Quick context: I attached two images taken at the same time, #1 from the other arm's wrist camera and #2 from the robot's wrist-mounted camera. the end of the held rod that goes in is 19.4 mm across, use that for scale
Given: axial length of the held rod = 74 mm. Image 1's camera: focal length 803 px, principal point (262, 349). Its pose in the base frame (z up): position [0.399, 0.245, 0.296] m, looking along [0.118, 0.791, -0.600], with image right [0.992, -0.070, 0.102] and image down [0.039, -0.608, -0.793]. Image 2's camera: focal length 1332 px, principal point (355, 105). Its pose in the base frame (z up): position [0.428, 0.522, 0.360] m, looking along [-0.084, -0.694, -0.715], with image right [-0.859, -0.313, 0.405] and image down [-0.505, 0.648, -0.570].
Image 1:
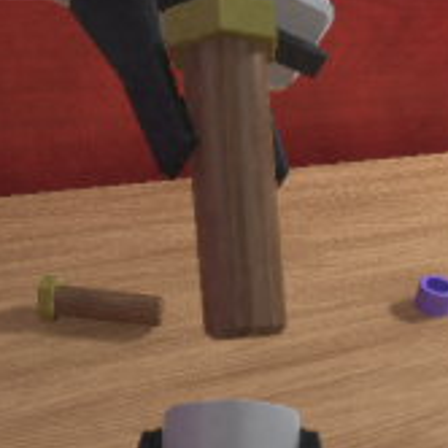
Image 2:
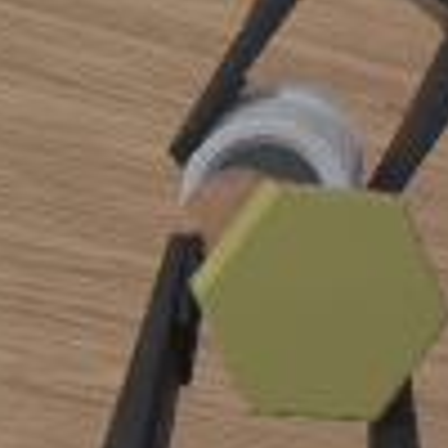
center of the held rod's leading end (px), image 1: (246, 338)
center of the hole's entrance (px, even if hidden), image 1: (231, 414)
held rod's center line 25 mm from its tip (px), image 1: (237, 229)
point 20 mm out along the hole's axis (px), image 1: (232, 328)
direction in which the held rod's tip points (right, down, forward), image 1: [0.08, 1.00, -0.02]
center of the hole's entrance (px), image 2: (266, 203)
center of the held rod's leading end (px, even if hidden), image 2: (237, 227)
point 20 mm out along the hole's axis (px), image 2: (256, 235)
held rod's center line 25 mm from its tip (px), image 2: (260, 246)
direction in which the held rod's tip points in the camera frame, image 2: [-0.22, -0.02, 0.98]
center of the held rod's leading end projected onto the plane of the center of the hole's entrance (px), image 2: (247, 198)
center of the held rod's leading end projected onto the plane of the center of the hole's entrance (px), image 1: (245, 415)

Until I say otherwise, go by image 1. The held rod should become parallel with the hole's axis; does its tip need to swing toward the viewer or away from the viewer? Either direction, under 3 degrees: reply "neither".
toward

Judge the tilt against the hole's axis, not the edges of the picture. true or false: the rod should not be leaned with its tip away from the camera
true

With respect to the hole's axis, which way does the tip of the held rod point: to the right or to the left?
right

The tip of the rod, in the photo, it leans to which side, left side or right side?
right

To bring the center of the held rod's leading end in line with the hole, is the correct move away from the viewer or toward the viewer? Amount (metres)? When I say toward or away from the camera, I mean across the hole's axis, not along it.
0.0012 m toward
